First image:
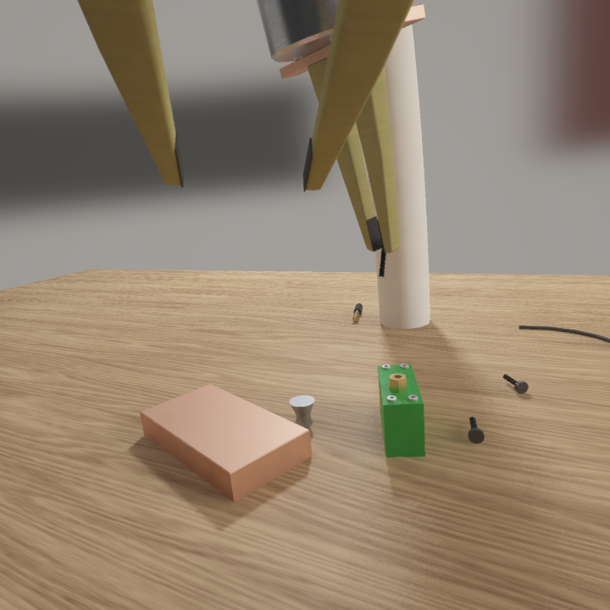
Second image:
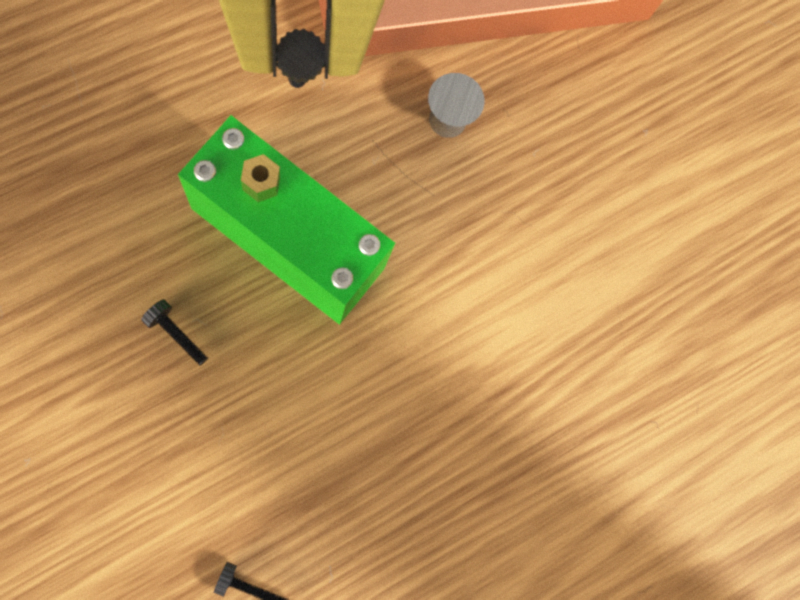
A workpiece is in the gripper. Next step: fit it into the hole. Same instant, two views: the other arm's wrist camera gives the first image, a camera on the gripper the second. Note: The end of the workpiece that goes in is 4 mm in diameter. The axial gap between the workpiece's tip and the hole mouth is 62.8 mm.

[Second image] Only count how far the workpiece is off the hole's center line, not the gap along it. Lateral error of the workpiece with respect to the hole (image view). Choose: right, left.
Right
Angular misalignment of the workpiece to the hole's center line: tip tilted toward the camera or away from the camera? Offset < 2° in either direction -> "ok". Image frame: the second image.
away
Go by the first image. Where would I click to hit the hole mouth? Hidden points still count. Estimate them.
(397, 376)
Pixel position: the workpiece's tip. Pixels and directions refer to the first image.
(381, 276)
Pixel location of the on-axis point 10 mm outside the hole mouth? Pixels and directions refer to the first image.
(396, 361)
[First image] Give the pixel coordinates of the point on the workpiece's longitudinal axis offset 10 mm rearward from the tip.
(382, 260)
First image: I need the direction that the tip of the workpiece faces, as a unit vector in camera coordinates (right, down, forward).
[-0.08, 0.99, 0.11]
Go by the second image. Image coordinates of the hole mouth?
(260, 173)
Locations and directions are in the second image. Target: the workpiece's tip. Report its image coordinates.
(297, 78)
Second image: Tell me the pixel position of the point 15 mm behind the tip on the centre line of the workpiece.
(299, 63)
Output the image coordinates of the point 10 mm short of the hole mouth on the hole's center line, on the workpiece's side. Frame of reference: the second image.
(258, 161)
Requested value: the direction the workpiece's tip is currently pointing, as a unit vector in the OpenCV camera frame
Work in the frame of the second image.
[-0.14, -0.03, 0.99]
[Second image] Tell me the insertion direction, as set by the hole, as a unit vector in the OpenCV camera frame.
[-0.11, 0.18, 0.98]
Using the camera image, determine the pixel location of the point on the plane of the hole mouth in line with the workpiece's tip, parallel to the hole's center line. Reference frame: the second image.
(297, 173)
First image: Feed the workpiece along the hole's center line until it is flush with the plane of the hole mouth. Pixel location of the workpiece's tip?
(386, 372)
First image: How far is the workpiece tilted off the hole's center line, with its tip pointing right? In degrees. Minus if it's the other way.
-8
